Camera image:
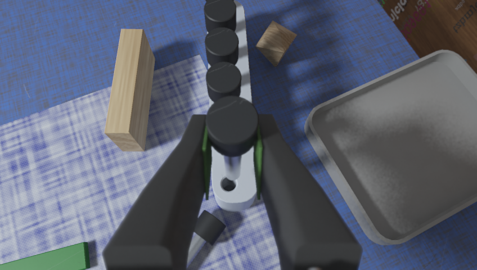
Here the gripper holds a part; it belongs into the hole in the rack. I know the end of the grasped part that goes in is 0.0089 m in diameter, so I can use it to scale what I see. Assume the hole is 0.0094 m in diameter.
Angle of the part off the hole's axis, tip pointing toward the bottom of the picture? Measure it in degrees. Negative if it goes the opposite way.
0
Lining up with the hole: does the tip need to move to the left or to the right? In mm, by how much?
2.4 mm left
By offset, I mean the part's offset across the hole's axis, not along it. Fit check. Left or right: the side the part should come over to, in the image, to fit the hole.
Left
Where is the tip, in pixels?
[232, 172]
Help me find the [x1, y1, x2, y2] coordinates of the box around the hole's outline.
[221, 176, 236, 191]
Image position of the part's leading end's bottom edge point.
[232, 180]
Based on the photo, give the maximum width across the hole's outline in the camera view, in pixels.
15
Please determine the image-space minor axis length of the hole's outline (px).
15
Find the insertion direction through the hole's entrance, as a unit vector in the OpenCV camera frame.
[-0.01, 0.36, 0.93]
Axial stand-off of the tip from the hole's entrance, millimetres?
Hard to tell when looking along the axis: roughly 1 to 23 mm. A look from the side would help.
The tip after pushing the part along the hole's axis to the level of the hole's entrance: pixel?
[232, 180]
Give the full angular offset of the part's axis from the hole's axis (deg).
0
